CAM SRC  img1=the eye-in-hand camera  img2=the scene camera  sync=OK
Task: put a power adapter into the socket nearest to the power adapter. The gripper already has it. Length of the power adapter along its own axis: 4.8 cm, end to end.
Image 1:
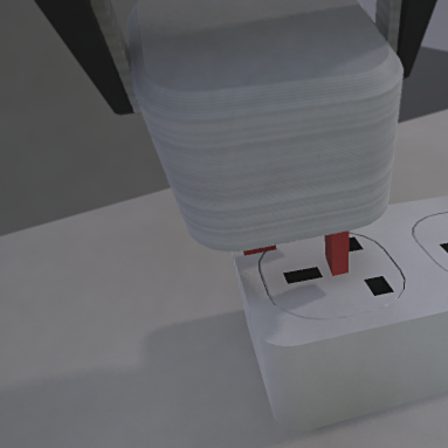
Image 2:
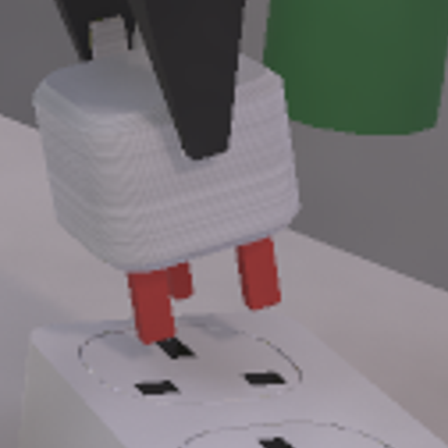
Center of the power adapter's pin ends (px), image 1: (288, 242)
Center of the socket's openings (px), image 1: (330, 270)
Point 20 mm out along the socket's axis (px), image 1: (327, 196)
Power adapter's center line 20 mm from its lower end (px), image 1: (279, 173)
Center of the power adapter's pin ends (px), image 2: (192, 305)
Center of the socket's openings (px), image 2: (190, 363)
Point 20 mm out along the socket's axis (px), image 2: (202, 265)
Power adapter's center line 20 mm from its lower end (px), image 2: (176, 211)
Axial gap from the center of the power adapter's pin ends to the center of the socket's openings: 8 mm
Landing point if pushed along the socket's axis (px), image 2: (187, 342)
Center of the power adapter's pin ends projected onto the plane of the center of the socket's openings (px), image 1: (291, 269)

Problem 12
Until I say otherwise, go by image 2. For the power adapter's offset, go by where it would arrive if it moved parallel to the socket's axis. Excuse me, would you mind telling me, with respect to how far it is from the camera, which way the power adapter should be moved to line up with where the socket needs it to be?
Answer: Nearer the camera

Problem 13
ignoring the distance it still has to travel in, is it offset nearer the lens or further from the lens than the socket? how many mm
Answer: further from the lens, 10 mm

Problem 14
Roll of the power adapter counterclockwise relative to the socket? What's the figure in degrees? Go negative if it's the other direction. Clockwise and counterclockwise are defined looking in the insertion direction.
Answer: -2.1

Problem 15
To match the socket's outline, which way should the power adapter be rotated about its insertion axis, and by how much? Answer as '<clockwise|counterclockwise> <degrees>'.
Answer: counterclockwise 2.1

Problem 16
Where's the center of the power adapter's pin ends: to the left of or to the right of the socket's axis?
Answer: Left

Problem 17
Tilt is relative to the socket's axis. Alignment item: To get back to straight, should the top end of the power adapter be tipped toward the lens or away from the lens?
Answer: The top end should be tipped 3.4° away from the lens.

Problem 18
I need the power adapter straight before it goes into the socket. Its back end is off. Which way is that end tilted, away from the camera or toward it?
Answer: Toward the camera.
